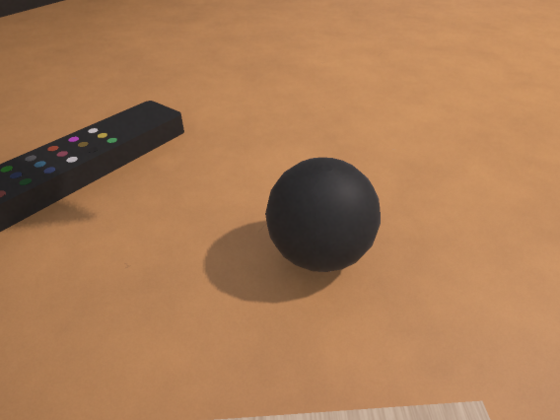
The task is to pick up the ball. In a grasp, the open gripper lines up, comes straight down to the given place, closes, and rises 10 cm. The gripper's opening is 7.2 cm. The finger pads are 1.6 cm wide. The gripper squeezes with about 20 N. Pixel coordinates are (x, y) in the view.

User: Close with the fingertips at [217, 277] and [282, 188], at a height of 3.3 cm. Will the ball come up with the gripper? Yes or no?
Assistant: No
